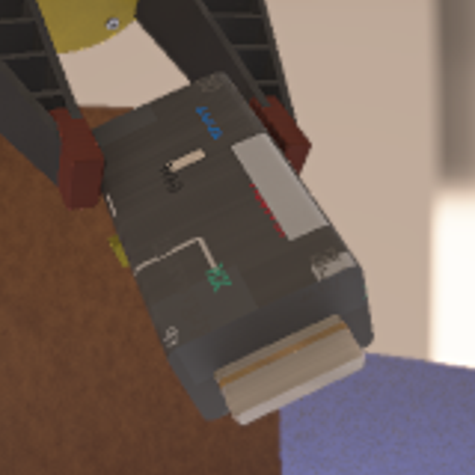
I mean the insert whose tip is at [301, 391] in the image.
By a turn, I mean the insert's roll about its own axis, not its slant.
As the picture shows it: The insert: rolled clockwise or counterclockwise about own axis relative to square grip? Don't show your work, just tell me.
Counterclockwise
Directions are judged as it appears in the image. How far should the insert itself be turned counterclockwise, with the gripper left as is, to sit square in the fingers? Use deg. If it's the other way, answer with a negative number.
-28
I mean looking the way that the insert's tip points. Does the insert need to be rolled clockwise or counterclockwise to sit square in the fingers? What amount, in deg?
Counterclockwise, 28°
